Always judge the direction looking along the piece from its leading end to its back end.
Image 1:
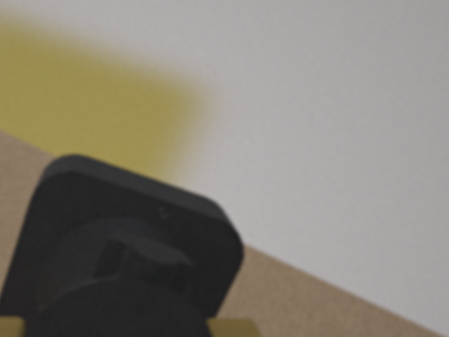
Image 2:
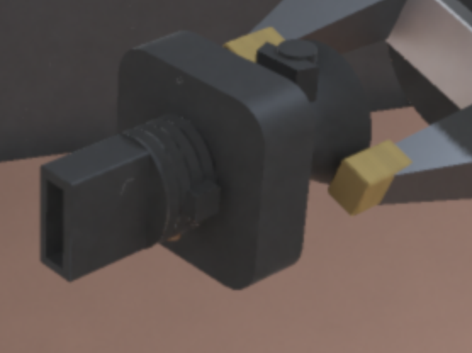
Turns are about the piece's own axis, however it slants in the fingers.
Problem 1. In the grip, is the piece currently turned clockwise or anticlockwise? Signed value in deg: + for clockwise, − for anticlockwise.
-20
